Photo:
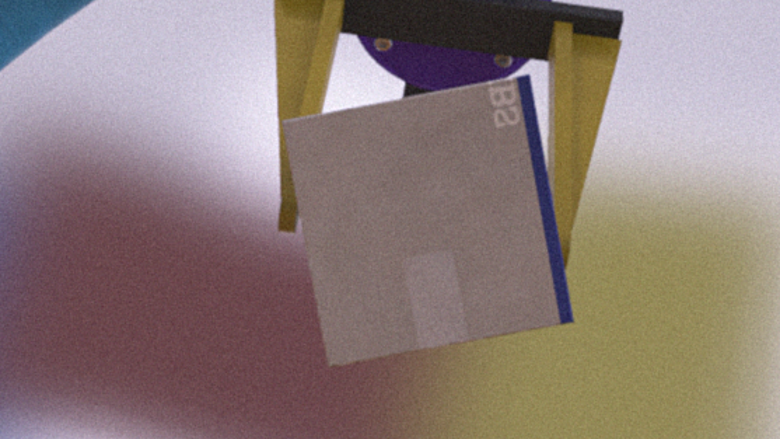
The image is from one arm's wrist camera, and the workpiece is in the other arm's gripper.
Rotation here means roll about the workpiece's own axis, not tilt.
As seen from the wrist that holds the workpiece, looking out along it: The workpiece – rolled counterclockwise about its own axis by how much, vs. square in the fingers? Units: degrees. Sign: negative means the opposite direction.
-18
